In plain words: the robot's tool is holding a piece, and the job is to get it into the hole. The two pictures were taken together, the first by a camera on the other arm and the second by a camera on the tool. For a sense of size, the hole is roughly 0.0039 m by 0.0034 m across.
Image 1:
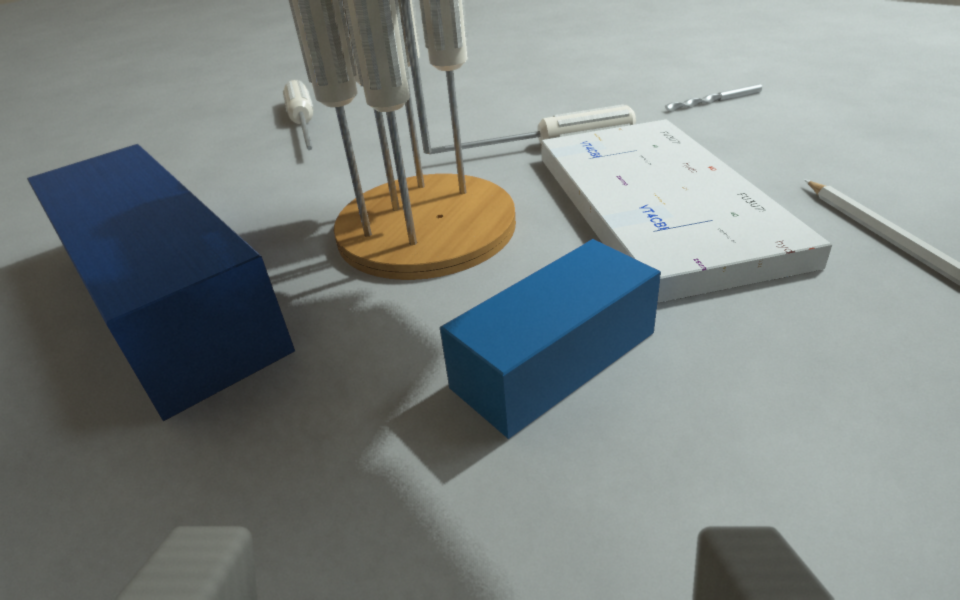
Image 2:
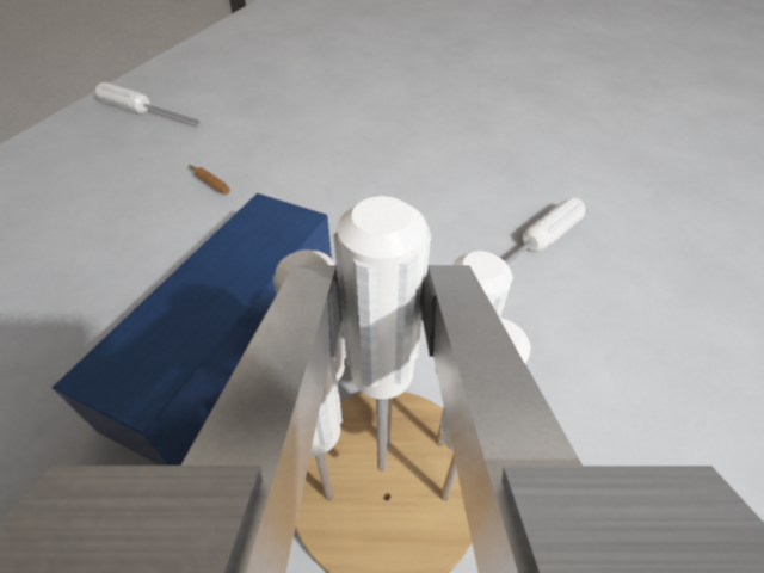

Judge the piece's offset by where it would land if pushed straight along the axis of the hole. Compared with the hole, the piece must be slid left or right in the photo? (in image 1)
Right
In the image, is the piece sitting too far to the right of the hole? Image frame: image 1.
No
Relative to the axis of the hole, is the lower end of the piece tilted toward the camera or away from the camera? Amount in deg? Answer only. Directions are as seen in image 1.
away, 1 deg
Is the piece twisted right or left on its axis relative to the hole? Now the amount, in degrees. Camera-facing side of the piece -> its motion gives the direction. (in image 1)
Unclear from this view: probably between 25 deg left and 10 deg right. A closer look or another angle would help.
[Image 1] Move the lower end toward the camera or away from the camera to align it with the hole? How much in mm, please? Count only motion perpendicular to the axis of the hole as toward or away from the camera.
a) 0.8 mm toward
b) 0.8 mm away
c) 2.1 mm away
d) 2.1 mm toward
c
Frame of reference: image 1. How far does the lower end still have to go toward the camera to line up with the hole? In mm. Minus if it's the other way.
-2.1
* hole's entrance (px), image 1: [439, 216]
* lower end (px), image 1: [427, 152]
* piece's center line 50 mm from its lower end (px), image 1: [410, 37]
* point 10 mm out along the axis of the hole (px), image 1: [437, 198]
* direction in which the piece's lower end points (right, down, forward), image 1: [0.09, 0.79, 0.60]
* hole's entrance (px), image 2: [386, 496]
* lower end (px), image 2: [381, 467]
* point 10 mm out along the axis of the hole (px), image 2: [387, 488]
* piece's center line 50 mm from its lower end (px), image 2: [381, 406]
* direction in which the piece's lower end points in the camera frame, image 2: [0.00, 0.67, 0.74]
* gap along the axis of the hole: 34.4 mm
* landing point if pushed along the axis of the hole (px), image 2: [381, 496]
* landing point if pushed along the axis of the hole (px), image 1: [437, 218]
